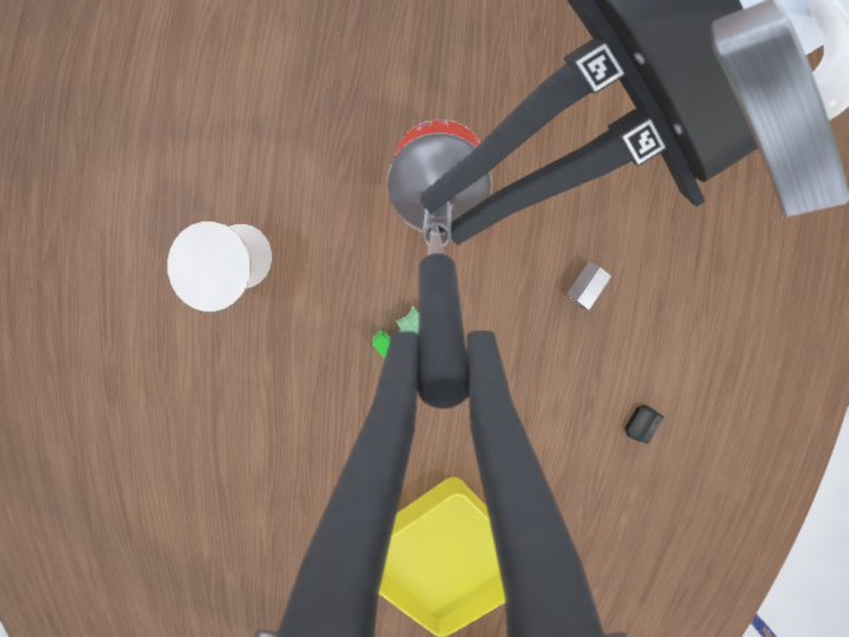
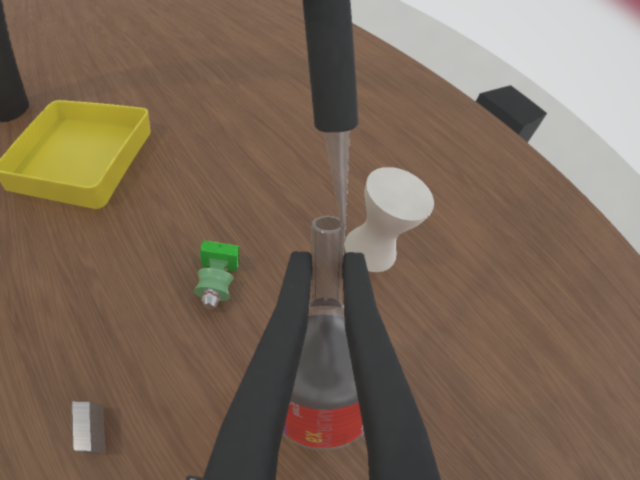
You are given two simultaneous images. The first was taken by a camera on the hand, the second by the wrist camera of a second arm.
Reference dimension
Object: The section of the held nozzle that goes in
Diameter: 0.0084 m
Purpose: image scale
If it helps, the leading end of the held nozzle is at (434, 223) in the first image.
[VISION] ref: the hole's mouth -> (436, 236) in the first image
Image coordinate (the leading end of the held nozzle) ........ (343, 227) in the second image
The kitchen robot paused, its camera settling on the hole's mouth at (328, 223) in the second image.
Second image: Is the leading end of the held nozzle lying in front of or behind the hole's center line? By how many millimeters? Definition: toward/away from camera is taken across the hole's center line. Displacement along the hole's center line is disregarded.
In front, 2.8 mm

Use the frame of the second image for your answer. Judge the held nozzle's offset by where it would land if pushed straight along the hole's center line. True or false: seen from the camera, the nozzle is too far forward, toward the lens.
True

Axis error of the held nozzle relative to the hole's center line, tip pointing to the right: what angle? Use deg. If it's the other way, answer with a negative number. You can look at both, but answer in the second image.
+5

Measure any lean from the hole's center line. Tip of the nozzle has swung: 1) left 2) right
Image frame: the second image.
2
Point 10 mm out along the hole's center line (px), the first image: (436, 245)
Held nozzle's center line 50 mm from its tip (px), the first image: (438, 288)
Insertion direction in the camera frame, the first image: [0.04, -0.55, 0.83]
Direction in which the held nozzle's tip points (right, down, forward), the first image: [-0.01, -0.62, 0.79]
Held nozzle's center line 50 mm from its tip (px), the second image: (333, 87)
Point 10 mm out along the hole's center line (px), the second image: (328, 199)
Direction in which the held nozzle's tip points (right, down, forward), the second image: [0.08, 0.84, 0.53]
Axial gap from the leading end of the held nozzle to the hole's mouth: 0.2 mm
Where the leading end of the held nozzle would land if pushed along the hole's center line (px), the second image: (343, 227)
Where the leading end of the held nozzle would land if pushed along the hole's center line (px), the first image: (434, 223)
